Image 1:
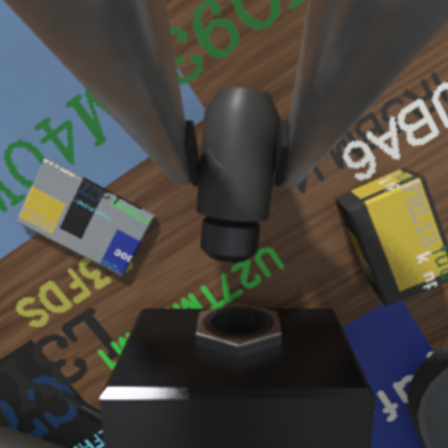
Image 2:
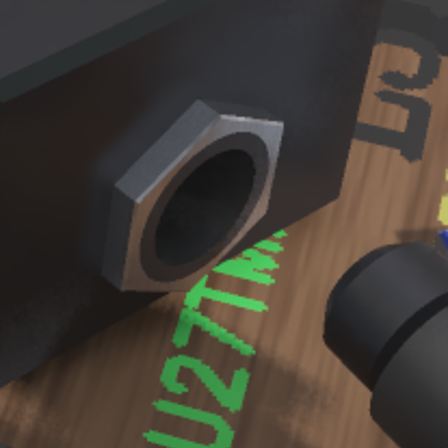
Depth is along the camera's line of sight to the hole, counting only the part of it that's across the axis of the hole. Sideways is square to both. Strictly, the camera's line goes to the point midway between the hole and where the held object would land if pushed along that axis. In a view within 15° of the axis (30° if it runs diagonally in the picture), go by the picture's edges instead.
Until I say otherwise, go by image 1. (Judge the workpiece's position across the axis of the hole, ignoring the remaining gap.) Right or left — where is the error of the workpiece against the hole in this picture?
Left
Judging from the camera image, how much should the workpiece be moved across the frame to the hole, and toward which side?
3 mm toward the right
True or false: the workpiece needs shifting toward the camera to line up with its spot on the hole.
False
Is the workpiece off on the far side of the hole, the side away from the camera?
No
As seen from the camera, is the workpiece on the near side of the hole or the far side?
near
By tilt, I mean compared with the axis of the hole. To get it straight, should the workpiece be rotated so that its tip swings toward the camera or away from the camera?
Away from the camera
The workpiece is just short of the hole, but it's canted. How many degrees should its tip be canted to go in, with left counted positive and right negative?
-6°
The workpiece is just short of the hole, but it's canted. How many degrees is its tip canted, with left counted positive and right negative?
+6°
